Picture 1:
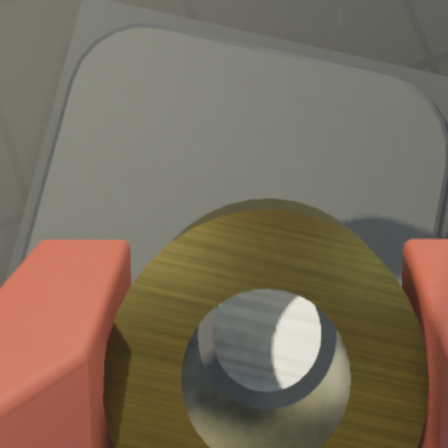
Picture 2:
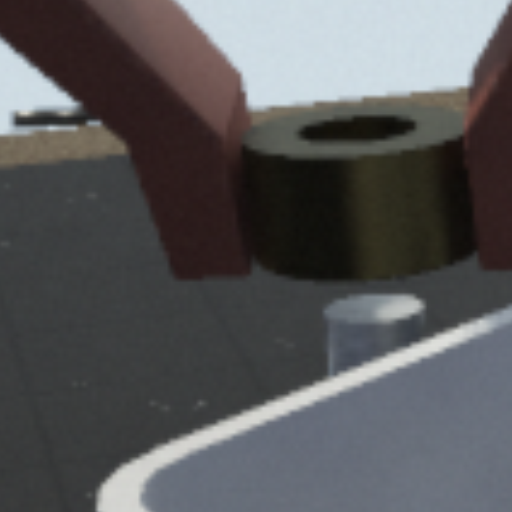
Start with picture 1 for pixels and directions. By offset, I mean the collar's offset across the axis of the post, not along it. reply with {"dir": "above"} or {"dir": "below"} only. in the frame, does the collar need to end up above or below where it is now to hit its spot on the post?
{"dir": "below"}

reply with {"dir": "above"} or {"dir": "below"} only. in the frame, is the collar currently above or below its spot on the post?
{"dir": "above"}

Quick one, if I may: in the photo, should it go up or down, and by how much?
Down, 1.4 mm
